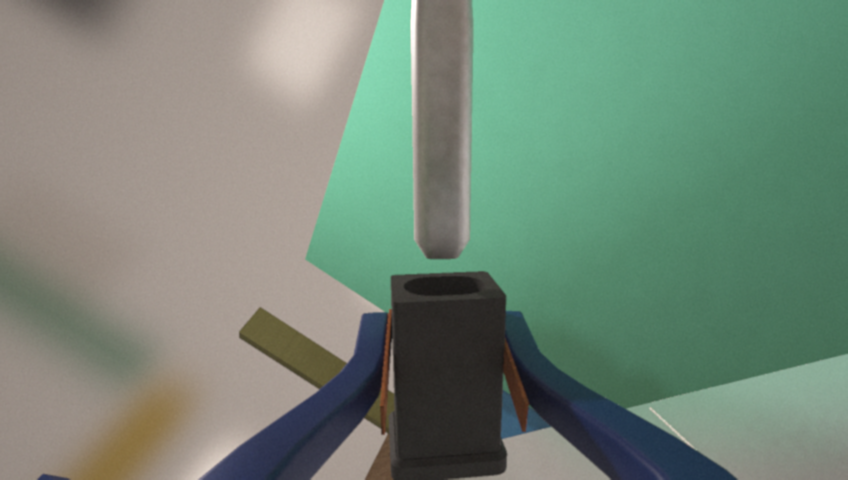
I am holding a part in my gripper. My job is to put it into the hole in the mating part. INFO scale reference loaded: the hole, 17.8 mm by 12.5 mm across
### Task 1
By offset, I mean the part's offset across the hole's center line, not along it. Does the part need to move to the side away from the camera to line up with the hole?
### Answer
No

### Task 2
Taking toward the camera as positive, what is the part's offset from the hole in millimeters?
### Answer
-2.3 mm
